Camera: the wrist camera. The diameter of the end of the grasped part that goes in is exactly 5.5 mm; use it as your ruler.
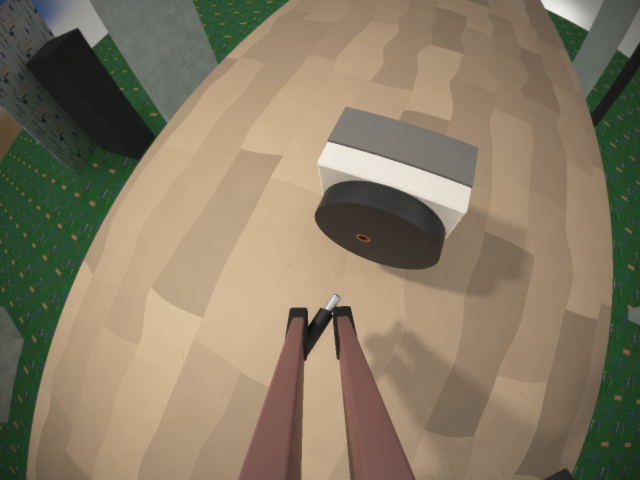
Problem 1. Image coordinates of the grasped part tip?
[337, 295]

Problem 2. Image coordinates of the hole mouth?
[363, 238]

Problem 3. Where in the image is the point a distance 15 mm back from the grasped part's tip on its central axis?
[322, 317]

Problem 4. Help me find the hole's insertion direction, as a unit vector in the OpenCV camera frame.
[0.39, -0.87, 0.31]

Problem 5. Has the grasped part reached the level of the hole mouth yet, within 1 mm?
no

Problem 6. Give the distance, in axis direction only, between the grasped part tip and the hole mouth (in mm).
35 mm

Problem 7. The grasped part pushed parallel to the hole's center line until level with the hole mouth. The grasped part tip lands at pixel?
[359, 241]

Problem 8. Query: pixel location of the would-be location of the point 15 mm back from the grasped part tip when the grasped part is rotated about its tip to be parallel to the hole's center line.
[326, 320]

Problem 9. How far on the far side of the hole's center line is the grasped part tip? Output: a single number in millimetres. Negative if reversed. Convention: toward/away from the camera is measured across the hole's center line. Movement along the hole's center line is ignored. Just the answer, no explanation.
7

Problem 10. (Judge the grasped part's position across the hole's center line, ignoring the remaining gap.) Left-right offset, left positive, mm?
2 mm

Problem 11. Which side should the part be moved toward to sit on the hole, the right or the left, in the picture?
right

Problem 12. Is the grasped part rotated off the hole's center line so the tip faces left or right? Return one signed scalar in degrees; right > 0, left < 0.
9

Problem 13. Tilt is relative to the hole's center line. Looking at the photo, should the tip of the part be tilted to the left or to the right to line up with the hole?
To the left.

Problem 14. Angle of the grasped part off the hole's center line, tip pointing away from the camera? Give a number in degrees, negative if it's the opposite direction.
3
